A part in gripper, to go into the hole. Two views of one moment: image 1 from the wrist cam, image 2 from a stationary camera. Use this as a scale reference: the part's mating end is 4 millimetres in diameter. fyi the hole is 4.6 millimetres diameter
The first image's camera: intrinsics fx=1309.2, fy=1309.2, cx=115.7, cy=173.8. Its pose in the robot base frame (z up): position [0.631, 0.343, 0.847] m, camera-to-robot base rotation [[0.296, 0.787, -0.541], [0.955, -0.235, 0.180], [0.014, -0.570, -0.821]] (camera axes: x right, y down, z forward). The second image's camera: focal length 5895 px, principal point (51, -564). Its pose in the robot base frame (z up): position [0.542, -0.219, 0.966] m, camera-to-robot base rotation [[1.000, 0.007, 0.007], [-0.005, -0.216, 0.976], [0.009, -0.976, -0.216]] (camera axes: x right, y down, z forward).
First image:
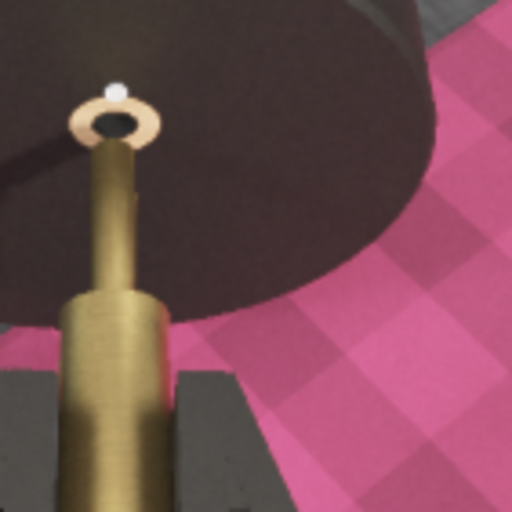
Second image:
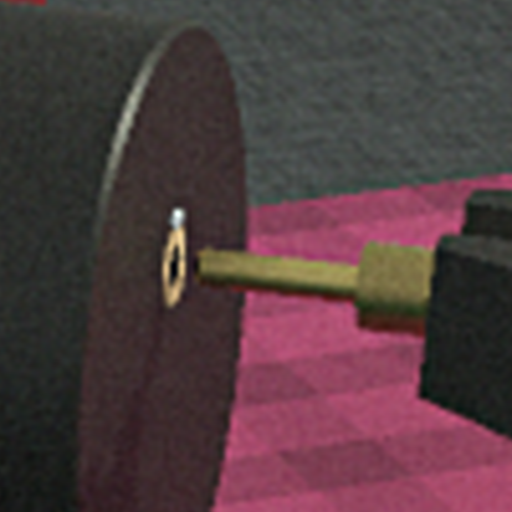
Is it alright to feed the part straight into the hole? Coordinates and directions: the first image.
Yes. It's lined up and straight, so push it straight in.
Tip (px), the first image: (112, 146)
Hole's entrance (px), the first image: (114, 124)
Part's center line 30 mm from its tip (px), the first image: (115, 448)
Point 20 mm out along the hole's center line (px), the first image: (116, 310)
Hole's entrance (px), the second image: (174, 265)
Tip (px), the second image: (198, 267)
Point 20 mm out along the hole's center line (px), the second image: (359, 286)
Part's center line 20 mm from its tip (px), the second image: (383, 288)
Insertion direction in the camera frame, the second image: [-0.96, -0.07, 0.28]
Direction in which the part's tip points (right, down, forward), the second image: [-0.96, -0.07, 0.28]
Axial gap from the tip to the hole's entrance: 2.6 mm
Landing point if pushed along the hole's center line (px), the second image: (173, 264)
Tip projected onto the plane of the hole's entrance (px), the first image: (112, 123)
